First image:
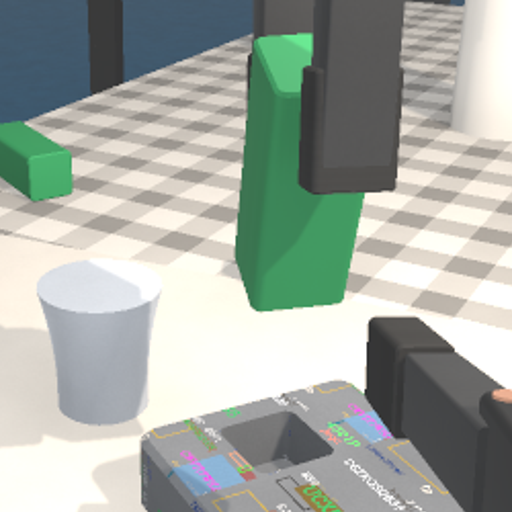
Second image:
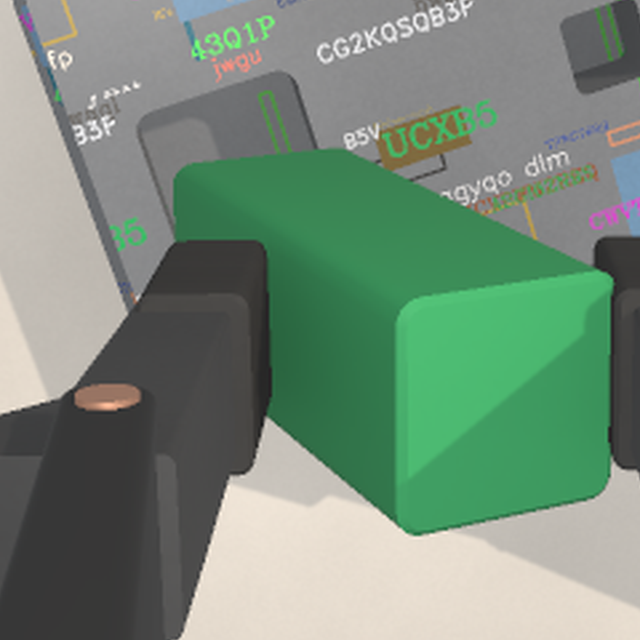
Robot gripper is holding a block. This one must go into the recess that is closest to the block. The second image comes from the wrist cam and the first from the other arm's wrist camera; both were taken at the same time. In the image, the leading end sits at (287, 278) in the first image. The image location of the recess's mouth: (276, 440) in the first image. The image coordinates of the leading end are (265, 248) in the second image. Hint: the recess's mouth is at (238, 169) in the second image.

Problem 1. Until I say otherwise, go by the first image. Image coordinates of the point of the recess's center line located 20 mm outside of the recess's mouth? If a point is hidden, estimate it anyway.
(280, 375)
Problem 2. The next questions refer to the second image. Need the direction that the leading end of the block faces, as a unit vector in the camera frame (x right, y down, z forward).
[-0.46, -0.26, 0.85]
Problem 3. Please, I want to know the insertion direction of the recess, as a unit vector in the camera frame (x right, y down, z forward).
[-0.18, -0.26, 0.95]
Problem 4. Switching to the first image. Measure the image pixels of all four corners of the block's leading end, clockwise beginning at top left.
(235, 253), (318, 245), (341, 303), (254, 312)
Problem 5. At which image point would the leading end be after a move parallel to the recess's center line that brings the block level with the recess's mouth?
(276, 440)
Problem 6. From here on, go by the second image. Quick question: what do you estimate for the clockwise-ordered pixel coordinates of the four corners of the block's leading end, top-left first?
(176, 169), (347, 151), (349, 321), (183, 347)
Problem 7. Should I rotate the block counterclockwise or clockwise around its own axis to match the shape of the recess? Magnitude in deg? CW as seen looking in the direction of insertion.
16 degrees counterclockwise
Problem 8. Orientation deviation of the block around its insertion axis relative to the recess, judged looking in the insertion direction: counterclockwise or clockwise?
clockwise
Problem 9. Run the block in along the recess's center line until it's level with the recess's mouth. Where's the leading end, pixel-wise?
(238, 168)
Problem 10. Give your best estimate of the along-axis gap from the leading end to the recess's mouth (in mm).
47
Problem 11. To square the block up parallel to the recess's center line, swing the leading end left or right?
right
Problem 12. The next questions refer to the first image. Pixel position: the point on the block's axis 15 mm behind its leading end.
(294, 229)
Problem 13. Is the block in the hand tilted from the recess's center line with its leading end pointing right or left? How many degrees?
3 degrees left
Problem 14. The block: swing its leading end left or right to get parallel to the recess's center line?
right
